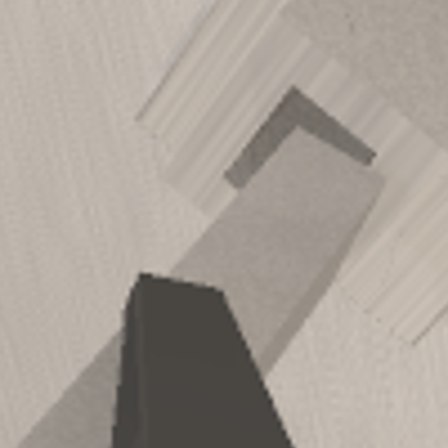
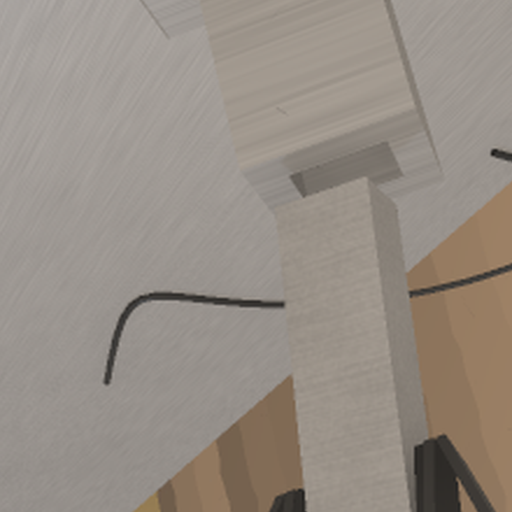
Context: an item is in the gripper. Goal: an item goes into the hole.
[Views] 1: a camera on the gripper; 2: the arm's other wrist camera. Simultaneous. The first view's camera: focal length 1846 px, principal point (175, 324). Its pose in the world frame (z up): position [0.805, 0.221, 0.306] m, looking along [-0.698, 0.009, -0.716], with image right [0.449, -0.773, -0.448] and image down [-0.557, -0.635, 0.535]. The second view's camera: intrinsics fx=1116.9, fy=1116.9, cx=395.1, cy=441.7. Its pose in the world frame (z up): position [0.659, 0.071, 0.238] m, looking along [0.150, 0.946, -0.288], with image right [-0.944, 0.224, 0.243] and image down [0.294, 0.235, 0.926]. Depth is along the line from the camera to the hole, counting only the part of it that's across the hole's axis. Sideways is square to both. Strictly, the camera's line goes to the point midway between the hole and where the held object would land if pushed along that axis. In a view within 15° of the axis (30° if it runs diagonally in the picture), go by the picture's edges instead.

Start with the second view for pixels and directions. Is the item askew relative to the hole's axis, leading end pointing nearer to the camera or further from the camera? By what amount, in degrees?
0.7° nearer
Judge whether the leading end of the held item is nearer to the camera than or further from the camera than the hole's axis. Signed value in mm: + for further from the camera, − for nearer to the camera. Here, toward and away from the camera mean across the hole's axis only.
-3.8
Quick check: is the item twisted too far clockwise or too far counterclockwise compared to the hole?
counterclockwise
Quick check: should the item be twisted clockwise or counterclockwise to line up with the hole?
clockwise
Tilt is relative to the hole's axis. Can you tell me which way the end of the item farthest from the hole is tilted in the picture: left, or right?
Left
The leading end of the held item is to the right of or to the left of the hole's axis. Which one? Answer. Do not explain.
Left
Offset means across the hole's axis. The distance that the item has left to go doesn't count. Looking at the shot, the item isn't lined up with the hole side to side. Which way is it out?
Left
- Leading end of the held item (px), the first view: (313, 208)
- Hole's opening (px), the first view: (297, 166)
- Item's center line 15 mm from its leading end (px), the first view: (263, 272)
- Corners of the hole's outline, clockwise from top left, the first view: (292, 84), (377, 154), (302, 243), (221, 177)
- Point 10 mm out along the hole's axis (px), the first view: (259, 211)
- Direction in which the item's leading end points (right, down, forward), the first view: [0.38, -0.47, 0.80]
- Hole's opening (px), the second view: (347, 176)
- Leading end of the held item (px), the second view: (336, 206)
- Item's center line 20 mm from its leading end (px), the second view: (351, 329)
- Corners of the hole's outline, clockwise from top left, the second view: (288, 175), (387, 140), (404, 176), (310, 208)
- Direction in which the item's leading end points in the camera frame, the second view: [-0.12, -0.95, 0.27]
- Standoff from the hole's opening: 6.7 mm
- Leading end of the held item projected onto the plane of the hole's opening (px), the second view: (326, 168)
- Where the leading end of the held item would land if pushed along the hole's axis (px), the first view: (338, 178)
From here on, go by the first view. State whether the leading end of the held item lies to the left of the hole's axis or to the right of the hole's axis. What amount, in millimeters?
4.2 mm right
